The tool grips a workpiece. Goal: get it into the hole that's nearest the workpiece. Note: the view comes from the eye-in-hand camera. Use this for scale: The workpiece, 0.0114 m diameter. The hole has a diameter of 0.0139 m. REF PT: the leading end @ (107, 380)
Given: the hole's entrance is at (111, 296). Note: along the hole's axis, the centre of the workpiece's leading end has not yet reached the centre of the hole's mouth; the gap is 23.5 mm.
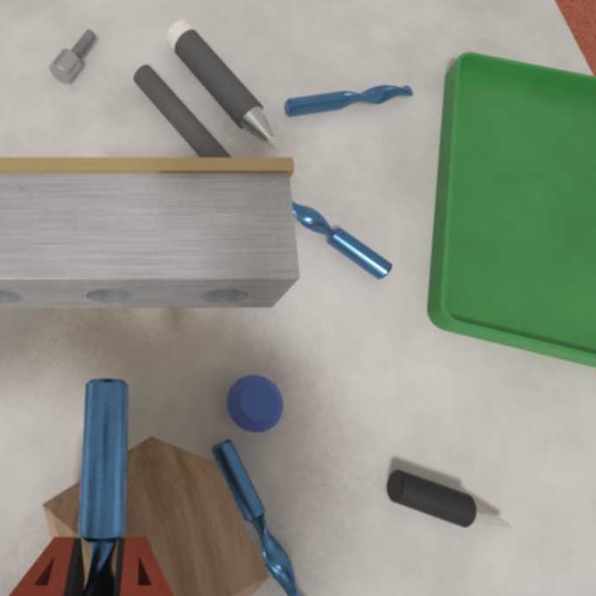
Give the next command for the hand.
It's lined up and straight, so guide it straight in.
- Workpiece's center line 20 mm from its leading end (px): (104, 461)
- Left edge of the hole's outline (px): (86, 295)
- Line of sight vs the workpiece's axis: 84 deg
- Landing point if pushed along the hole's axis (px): (110, 295)
